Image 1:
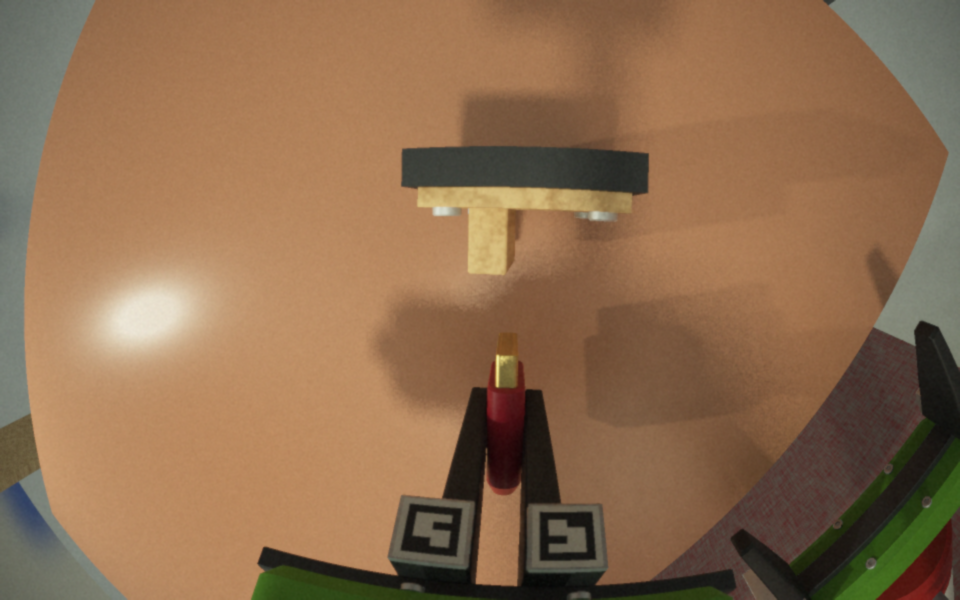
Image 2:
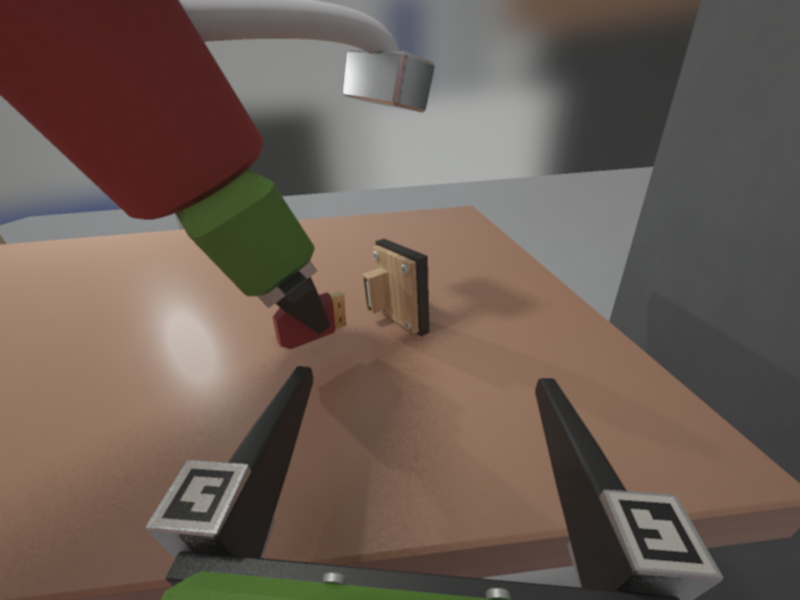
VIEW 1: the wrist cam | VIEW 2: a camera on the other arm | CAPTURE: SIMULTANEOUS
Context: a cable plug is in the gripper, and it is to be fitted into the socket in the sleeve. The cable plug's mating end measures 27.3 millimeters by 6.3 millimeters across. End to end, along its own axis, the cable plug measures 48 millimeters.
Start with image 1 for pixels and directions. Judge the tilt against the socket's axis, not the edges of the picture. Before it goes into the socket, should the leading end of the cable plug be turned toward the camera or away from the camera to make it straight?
toward
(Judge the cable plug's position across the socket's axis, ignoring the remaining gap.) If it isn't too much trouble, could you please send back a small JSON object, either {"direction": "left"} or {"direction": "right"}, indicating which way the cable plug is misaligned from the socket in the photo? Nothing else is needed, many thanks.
{"direction": "right"}
